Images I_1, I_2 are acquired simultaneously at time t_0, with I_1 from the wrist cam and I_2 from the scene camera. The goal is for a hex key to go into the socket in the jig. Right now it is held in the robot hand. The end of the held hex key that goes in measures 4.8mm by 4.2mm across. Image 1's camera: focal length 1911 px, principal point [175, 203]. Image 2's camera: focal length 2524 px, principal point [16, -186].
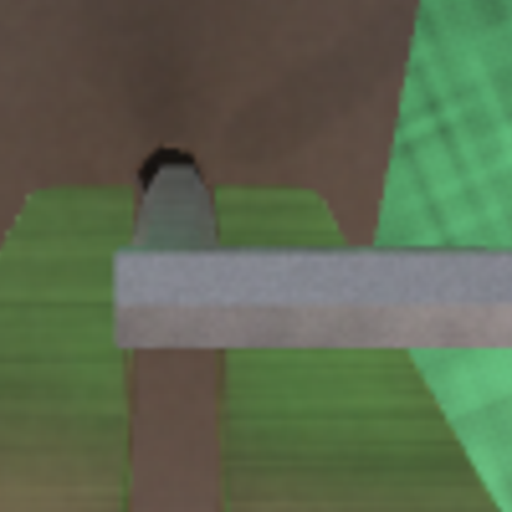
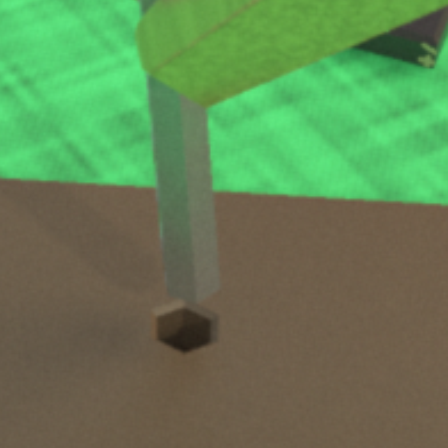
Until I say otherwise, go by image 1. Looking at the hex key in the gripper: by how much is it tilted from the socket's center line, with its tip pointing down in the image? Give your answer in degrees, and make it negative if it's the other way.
7
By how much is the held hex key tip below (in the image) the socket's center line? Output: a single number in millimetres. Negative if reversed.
0.5
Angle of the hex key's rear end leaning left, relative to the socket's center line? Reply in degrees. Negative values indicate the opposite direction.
0
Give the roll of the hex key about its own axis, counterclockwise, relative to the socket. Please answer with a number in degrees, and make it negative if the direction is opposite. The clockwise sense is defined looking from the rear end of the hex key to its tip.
9
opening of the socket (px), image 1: [170, 178]
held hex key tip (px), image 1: [177, 195]
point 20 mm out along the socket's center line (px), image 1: [169, 238]
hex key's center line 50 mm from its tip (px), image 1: [173, 278]
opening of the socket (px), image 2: [184, 325]
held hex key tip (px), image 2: [192, 284]
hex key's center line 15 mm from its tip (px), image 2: [180, 145]
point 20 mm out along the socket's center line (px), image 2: [201, 137]
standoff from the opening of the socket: 4.1 mm
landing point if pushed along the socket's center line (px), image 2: [188, 320]
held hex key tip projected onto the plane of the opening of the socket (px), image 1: [176, 184]
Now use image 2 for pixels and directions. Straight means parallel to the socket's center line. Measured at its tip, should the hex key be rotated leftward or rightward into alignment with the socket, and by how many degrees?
Leftward, 7°
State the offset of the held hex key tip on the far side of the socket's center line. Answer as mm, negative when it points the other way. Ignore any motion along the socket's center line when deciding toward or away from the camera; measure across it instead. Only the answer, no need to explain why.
0.6
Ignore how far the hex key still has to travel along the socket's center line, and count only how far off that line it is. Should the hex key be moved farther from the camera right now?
No
